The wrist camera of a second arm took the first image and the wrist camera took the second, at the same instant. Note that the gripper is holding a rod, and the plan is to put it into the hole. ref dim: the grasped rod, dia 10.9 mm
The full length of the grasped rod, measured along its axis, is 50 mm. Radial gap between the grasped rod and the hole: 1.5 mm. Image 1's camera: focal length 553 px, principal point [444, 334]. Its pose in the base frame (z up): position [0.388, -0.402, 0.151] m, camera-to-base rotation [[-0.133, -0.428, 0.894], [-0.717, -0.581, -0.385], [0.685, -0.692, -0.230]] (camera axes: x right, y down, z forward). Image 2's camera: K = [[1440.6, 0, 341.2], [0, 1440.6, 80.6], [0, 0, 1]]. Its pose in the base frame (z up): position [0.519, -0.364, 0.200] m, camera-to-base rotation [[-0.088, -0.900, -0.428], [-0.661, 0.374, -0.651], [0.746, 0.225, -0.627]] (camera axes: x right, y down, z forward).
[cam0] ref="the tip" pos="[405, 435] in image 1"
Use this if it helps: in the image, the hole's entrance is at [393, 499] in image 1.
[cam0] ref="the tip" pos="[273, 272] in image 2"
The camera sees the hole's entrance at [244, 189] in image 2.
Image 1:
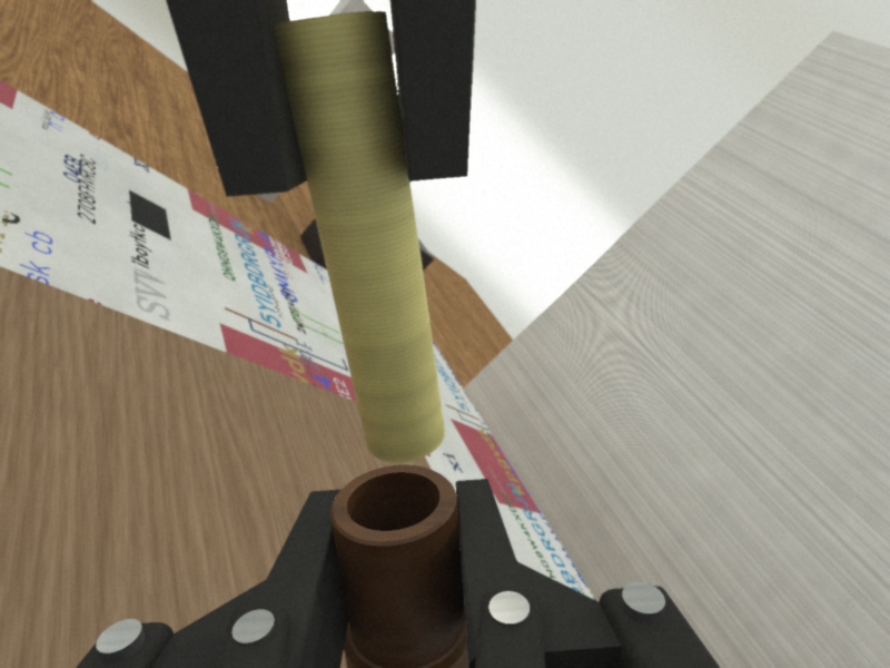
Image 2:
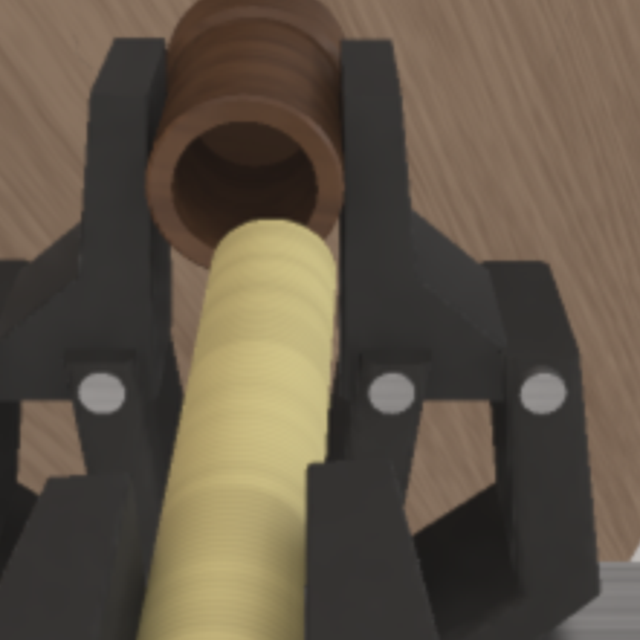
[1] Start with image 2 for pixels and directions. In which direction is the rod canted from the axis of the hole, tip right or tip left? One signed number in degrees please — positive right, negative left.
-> 2

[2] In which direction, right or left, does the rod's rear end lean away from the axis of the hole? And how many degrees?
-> 2° left

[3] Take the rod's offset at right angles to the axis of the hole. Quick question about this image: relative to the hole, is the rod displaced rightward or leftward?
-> It's displaced rightward.

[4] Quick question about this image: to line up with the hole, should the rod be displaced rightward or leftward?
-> It should be displaced leftward.

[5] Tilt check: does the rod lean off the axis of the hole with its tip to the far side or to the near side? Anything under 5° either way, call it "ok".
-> near side

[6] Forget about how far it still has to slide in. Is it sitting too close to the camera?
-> No

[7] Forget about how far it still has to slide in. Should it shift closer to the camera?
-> Yes
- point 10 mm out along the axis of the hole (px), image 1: [386, 440]
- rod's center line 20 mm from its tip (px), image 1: [381, 303]
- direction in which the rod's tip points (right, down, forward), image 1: [0.11, 0.88, 0.46]
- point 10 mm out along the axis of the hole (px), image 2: [239, 235]
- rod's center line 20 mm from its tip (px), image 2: [253, 424]
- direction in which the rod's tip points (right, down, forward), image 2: [0.03, -0.45, 0.89]
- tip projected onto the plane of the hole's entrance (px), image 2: [277, 214]
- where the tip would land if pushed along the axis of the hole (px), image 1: [413, 508]

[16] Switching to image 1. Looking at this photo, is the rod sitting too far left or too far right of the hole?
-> It's sitting too far right.

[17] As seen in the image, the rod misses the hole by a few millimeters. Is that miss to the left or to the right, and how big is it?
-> To the right, 3 mm
